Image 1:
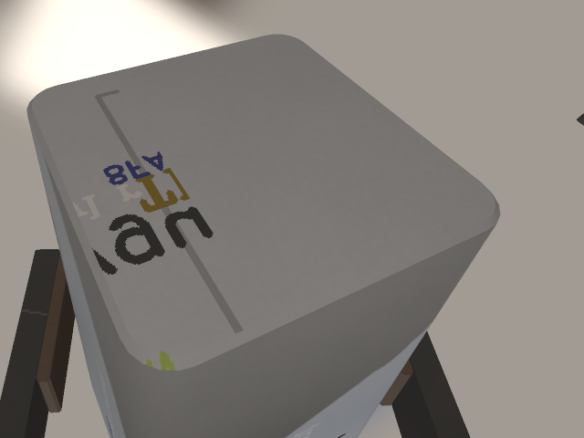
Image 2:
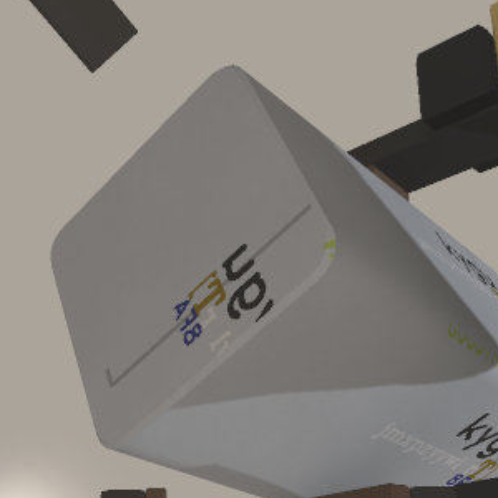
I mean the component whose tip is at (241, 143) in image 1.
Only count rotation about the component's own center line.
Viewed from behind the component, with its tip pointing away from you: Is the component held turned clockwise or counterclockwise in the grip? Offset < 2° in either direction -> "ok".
clockwise
